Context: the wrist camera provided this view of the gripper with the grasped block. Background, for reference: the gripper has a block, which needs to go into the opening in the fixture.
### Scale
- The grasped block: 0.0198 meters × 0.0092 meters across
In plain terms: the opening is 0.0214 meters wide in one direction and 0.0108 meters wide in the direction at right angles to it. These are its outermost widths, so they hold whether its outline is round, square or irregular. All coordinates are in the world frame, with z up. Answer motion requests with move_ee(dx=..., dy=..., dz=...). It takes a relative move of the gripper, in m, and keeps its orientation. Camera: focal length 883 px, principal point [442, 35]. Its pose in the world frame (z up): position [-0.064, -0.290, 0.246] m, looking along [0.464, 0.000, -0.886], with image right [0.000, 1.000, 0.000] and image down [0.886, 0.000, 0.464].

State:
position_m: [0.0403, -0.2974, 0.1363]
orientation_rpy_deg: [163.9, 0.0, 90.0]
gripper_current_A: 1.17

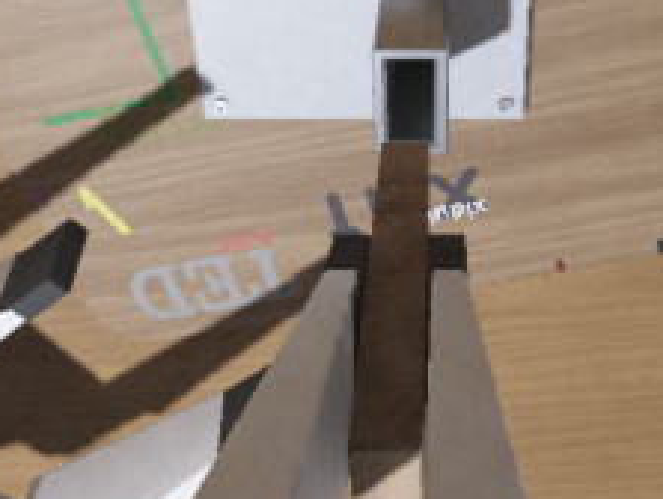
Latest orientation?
[163.9, 0.0, 90.0]

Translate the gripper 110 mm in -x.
move_ee(dx=-0.1100, dy=0.0000, dz=0.0000)

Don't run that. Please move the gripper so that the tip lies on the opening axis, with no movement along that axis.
move_ee(dx=0.0007, dy=-0.0002, dz=0.0000)
